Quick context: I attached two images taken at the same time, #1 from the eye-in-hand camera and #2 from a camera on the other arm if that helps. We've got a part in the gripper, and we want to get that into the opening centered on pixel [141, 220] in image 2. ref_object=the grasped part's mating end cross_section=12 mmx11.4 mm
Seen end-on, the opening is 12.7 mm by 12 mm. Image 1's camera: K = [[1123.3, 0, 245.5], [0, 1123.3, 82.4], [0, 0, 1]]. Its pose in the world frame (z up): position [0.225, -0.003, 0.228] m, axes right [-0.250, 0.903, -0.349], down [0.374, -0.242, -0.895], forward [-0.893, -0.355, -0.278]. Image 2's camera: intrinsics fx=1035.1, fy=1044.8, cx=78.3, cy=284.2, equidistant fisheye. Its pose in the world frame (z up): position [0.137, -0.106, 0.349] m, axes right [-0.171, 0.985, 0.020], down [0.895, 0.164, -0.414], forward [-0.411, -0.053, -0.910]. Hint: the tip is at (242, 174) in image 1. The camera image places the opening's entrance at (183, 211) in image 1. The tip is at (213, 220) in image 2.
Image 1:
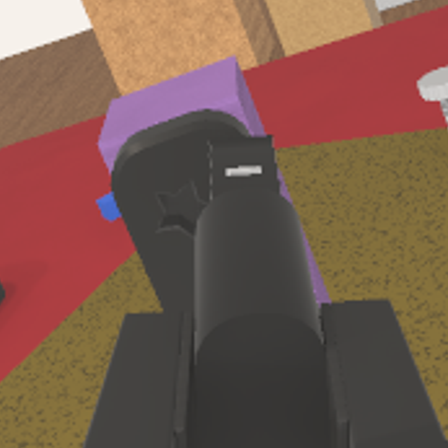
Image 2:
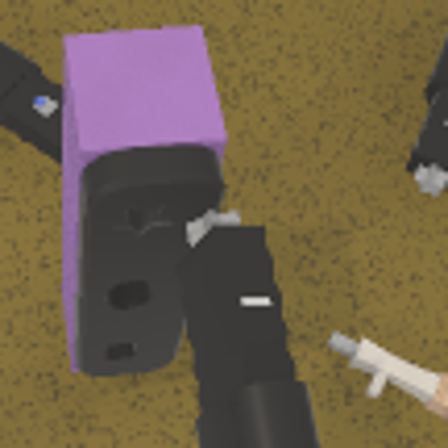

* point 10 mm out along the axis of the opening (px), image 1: (181, 230)
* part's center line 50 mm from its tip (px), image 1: (253, 289)
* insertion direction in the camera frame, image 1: [-0.02, -0.29, 0.96]
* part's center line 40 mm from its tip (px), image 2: (247, 391)
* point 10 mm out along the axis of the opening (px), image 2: (148, 260)
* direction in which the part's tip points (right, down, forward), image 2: [-0.13, -0.91, 0.39]
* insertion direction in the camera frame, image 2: [-0.12, -0.90, 0.41]
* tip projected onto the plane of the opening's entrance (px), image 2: (210, 204)
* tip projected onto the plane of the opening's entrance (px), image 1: (242, 167)
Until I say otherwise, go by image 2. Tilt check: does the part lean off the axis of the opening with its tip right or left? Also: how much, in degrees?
0°
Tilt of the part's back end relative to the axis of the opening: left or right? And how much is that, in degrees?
0°
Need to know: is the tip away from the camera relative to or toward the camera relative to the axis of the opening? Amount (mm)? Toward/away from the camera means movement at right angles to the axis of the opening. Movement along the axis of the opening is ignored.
toward, 1.9 mm
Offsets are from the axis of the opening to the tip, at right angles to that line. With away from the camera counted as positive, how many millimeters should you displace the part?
1.9 mm
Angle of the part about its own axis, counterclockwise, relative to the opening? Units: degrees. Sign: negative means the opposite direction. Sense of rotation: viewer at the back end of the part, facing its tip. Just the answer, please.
-17
